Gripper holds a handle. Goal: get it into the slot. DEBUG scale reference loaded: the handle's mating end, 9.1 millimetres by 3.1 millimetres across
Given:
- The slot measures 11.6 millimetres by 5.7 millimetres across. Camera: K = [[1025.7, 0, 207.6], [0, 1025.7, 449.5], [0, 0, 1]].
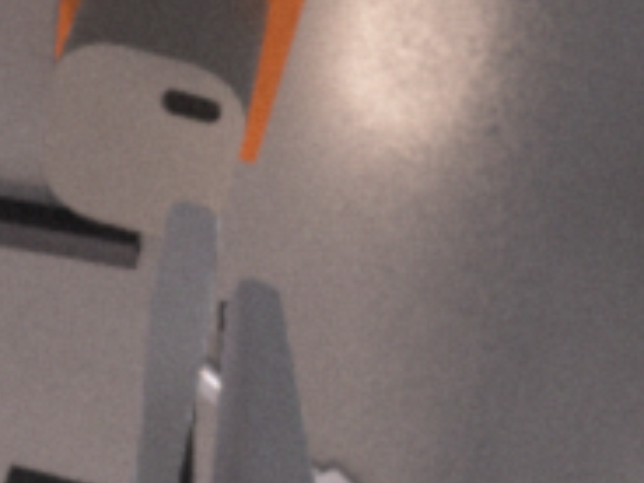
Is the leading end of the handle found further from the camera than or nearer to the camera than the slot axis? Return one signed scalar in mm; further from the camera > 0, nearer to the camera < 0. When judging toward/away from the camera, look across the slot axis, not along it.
-2
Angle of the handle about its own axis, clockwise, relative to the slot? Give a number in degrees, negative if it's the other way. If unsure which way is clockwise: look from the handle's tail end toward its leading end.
3
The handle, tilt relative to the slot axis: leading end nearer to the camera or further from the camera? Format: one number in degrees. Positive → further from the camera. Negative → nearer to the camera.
22
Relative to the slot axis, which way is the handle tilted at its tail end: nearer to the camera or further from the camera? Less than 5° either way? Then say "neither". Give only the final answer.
nearer
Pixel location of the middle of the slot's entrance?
[190, 106]
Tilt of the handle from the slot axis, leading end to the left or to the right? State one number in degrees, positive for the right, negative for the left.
-1
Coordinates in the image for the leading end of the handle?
[194, 208]
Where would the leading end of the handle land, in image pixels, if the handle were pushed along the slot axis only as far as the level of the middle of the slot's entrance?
[218, 106]
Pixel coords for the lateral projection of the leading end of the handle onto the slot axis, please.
[165, 208]
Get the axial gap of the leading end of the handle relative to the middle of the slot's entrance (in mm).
27 mm
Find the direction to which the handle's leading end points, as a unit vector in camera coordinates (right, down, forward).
[0.04, -0.57, 0.82]
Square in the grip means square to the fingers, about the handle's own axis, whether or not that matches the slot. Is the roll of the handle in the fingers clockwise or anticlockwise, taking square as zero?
anticlockwise
